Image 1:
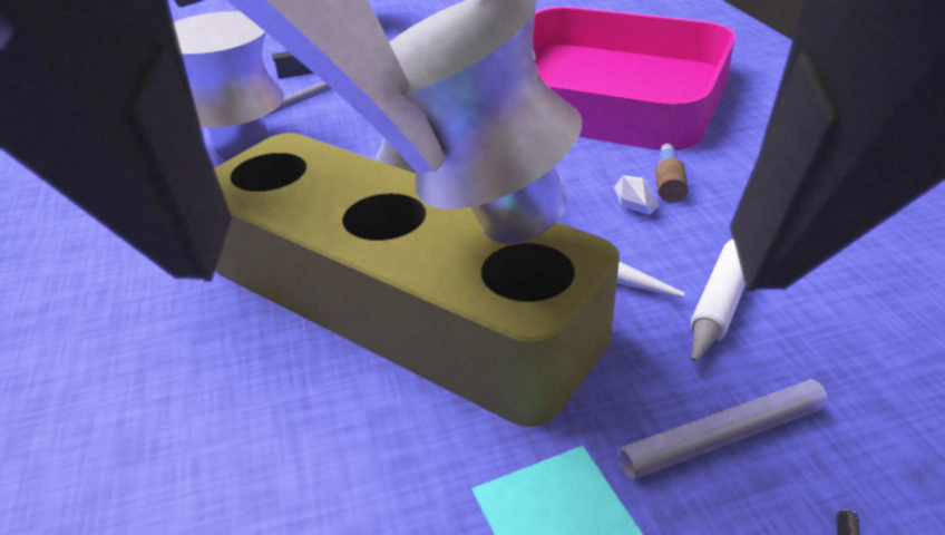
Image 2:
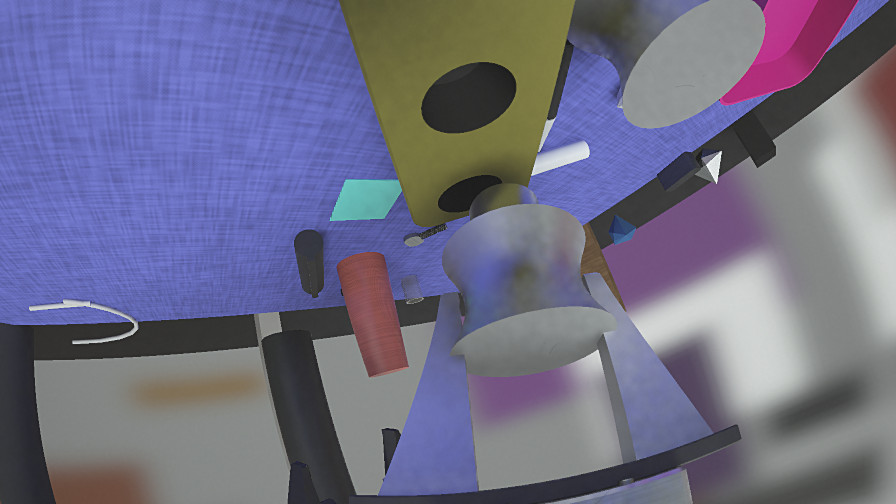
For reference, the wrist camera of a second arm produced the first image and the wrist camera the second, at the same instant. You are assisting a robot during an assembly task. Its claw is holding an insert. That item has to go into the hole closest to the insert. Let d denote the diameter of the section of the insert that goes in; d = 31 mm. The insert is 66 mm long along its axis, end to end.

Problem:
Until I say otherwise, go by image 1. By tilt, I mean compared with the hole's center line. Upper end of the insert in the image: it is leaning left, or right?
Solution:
left
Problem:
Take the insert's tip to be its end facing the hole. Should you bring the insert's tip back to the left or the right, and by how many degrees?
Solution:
The left, 21.5°
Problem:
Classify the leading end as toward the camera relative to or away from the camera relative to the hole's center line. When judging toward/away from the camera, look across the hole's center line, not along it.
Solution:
Away
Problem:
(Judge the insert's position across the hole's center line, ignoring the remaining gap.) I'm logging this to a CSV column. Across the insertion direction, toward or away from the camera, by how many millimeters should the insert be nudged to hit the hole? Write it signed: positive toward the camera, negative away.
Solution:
13
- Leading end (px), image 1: [526, 215]
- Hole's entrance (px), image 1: [527, 271]
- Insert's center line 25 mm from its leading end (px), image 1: [497, 155]
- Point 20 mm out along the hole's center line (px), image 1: [527, 222]
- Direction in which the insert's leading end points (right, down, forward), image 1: [0.40, 0.72, 0.56]
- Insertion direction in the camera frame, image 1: [0.04, 0.78, 0.63]
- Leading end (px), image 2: [503, 207]
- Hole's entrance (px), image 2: [470, 194]
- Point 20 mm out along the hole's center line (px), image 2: [484, 232]
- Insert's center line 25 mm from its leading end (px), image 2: [514, 252]
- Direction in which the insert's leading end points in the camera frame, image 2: [-0.07, -0.79, 0.61]
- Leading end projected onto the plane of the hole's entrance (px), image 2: [492, 181]
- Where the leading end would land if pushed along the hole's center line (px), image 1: [525, 248]
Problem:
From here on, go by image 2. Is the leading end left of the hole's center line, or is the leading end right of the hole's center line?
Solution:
Right
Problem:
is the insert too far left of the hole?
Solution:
no
